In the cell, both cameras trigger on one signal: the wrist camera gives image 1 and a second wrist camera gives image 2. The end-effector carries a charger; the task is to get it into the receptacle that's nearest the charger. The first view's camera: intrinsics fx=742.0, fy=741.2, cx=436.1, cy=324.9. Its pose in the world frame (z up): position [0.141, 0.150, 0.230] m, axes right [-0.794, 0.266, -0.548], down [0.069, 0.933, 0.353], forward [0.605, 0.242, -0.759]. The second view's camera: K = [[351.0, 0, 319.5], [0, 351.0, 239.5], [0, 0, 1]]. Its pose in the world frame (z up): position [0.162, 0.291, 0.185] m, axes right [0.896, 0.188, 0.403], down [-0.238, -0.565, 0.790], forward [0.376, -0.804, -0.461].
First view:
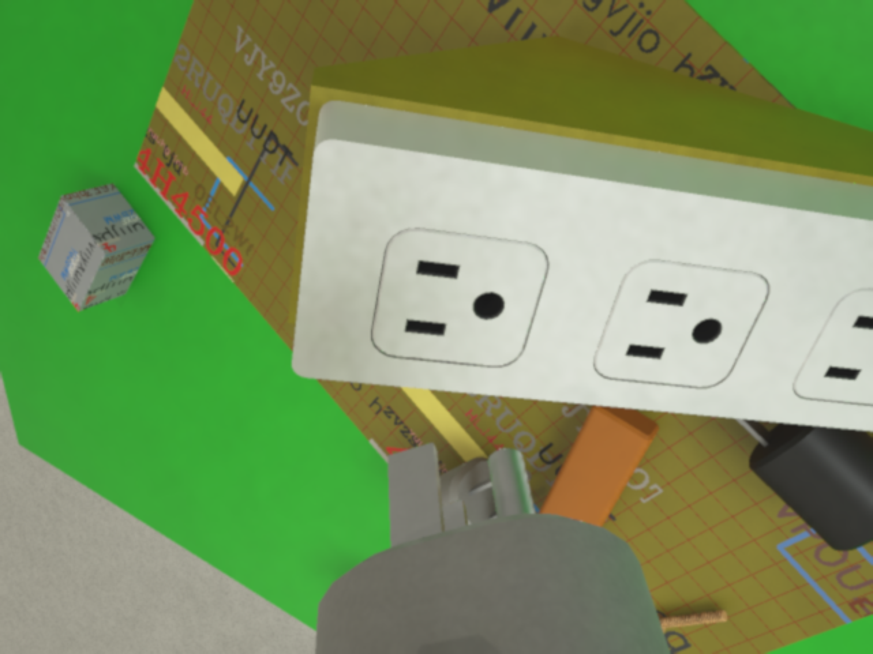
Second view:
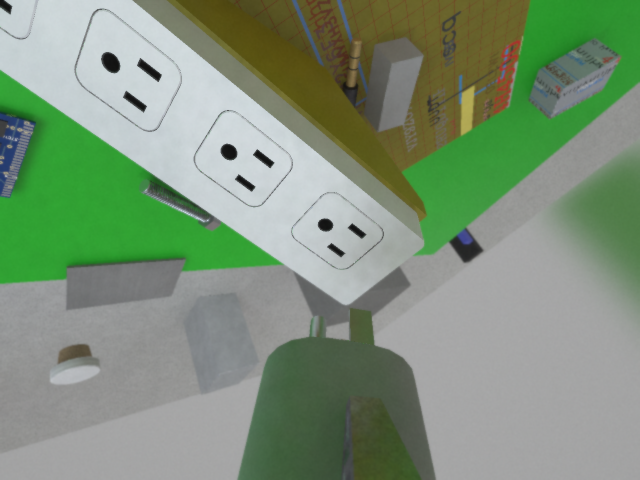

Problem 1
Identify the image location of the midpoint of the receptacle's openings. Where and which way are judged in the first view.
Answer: (458, 302)
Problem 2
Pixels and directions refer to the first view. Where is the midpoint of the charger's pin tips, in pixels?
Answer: (463, 469)
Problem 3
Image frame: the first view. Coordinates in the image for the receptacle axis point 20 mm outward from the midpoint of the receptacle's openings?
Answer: (472, 365)
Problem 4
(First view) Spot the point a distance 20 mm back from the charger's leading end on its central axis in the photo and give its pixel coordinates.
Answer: (481, 603)
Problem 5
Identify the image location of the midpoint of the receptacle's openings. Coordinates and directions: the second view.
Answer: (336, 233)
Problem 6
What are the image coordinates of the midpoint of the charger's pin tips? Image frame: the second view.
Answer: (338, 323)
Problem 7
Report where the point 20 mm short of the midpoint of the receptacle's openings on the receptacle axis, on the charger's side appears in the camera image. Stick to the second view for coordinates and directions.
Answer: (332, 264)
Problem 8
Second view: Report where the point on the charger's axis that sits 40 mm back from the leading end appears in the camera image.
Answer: (336, 465)
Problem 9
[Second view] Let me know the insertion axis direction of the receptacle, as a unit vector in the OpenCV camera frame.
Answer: [0.11, -0.56, 0.82]
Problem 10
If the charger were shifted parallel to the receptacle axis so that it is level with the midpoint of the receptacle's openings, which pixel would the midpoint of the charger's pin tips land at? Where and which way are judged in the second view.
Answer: (345, 240)
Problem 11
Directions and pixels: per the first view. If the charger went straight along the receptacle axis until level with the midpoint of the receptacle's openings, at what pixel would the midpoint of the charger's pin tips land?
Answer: (434, 300)
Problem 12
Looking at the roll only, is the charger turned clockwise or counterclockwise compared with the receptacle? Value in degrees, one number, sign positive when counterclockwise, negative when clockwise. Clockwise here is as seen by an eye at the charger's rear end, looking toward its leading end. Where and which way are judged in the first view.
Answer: +30
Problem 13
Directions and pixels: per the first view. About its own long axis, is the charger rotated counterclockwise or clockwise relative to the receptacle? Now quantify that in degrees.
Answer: counterclockwise, 30 deg
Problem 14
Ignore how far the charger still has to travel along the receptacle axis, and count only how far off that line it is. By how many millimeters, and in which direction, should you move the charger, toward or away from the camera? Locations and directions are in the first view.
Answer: 1.5 mm away from the camera
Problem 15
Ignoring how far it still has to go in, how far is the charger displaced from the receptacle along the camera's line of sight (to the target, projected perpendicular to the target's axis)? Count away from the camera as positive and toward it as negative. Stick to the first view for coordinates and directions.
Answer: -1.5 mm
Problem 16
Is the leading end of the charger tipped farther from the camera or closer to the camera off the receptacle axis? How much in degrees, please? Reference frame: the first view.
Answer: closer, 5 deg
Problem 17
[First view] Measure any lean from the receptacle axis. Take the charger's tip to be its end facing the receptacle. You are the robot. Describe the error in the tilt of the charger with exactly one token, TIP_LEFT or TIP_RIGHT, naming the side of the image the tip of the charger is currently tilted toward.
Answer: TIP_RIGHT
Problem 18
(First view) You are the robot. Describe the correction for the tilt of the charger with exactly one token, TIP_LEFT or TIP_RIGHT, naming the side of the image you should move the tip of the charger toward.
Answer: TIP_LEFT
